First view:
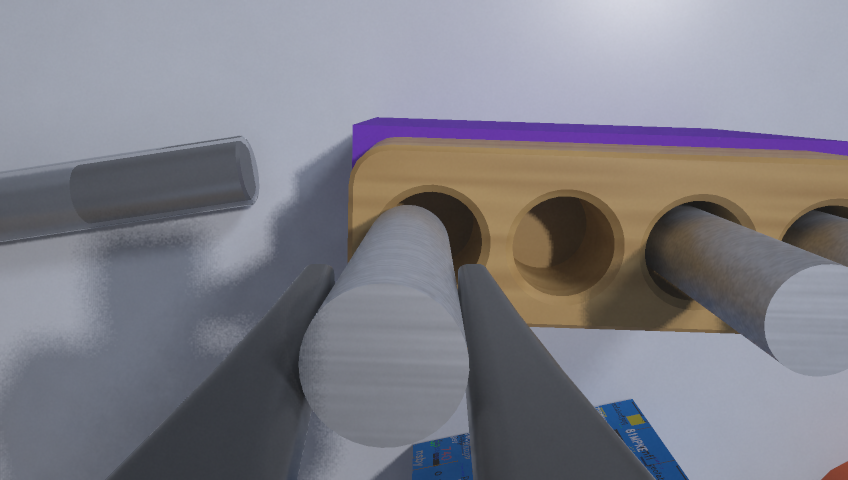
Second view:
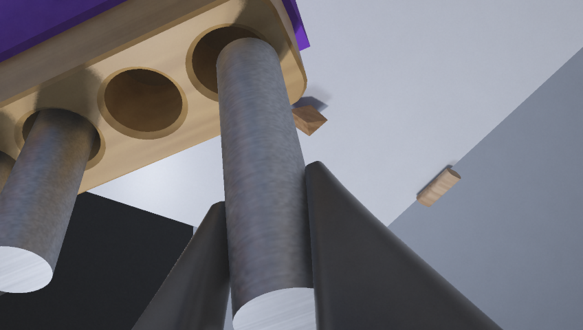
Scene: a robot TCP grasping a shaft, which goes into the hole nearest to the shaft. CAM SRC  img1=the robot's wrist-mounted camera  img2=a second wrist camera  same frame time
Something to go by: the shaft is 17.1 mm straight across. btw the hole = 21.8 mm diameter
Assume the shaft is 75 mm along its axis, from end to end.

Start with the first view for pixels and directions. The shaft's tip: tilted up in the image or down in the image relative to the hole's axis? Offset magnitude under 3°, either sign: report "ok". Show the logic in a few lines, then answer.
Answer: Tip at [408, 246]
50 mm back along its center line: [395, 306]
If it were straight, that would be at [399, 321]
The difference has a component of 15.1 px up in the image
At about 7.12 px/mm, that's 15.1 / 7.12 = 2.1 mm
Its rear end leans asin(2.1 / 50) = 2° that way, so its tip points down in the image
Answer: ok
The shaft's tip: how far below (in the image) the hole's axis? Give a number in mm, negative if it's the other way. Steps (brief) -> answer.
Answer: Tip at [408, 246], hole at [430, 244]
Gap along the axis ≈ 3.7 mm
Pushed straight in, it lands at [408, 242]
Its miss has a component of 1.4 px up in the image
Scale that way ≈ 4.64 px/mm
Offset = 1.4 / 4.64 = 0.3 mm
Answer: -0.3
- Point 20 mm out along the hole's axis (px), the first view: [431, 265]
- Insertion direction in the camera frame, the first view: [0.00, -0.18, 0.98]
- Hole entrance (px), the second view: [231, 66]
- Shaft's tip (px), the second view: [248, 66]
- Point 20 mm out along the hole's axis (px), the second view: [234, 106]
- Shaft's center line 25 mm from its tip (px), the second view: [257, 123]
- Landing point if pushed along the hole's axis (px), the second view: [247, 59]
